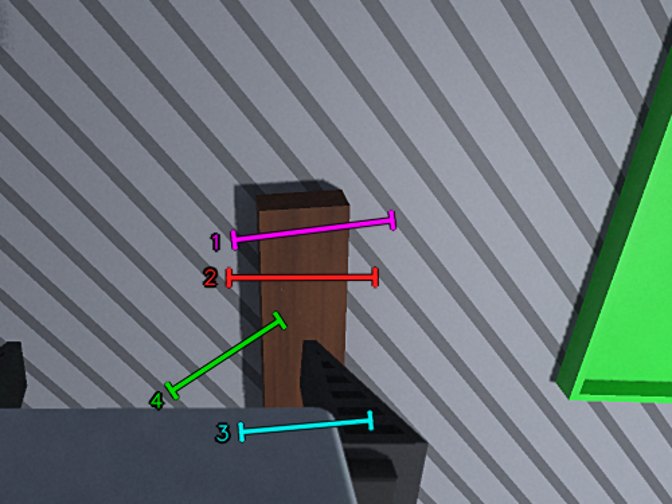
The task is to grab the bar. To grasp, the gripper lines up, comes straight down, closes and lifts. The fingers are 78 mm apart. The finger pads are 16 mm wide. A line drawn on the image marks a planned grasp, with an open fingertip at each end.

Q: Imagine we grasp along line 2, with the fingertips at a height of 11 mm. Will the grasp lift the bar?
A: Yes
